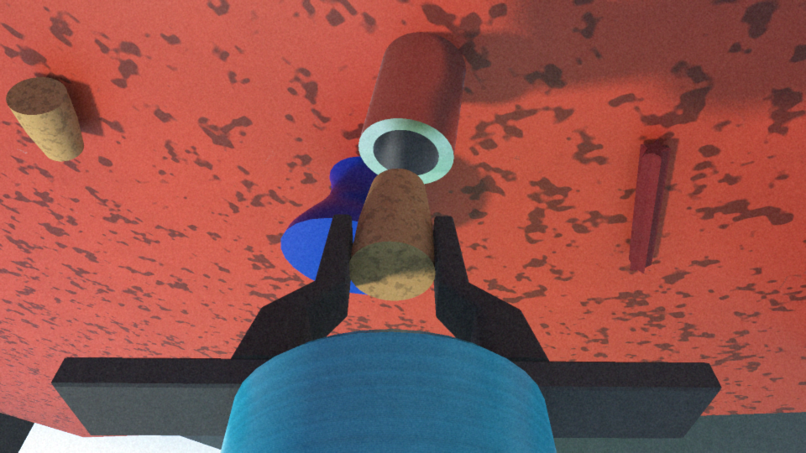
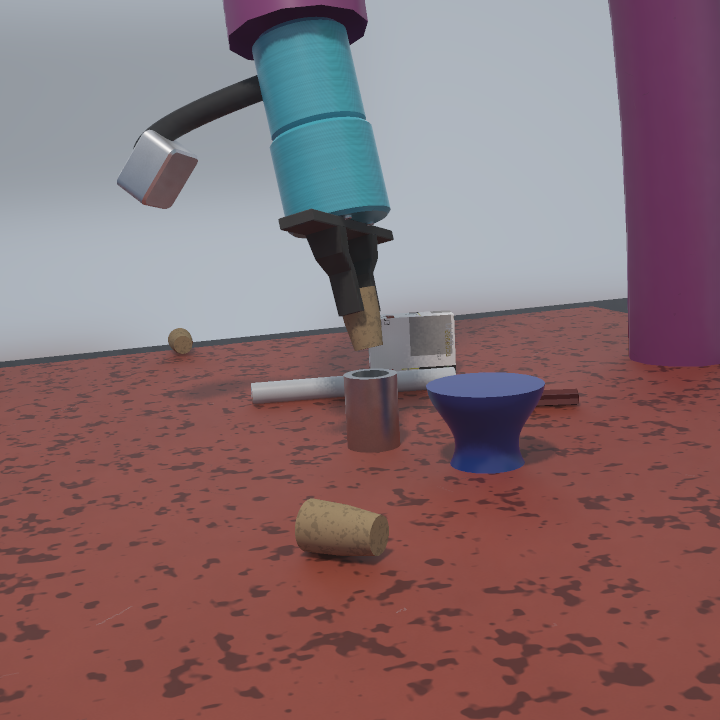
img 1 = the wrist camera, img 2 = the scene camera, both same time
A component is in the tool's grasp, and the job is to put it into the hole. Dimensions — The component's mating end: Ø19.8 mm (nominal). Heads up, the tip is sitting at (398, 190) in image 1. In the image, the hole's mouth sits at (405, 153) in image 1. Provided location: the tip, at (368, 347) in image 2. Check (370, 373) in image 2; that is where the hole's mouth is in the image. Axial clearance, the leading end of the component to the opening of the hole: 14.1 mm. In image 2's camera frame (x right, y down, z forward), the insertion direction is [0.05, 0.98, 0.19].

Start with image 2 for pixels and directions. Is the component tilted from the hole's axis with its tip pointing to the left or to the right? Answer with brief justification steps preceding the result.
Tip at (368, 347)
10 mm back along its center line: (364, 329)
If it were straight, that would be at (368, 329)
The difference has a component of 3.3 px to the left
At about 1.87 px/mm, that's 3.3 / 1.87 = 1.8 mm
Its rear end leans asin(1.8 / 10) = 10° that way, so its tip points to the right
So: right
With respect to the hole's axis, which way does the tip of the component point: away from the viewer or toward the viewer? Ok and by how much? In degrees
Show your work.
If it were straight, the component would be seen about 80° from end-on
It's seen about 91° from end-on
Its rear end leans 91 - 80 = 11° away from the viewer, so its tip points toward the viewer
So: toward, 11°
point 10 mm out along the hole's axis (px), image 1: (400, 179)
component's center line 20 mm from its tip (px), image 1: (394, 239)
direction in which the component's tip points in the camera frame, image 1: [0.04, -0.66, 0.75]
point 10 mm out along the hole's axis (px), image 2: (369, 355)
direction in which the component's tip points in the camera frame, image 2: [0.22, 0.97, 0.01]
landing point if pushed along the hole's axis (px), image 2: (370, 373)
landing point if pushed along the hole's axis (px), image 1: (405, 154)
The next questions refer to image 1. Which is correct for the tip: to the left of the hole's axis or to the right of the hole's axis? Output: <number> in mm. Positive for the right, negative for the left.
0.0
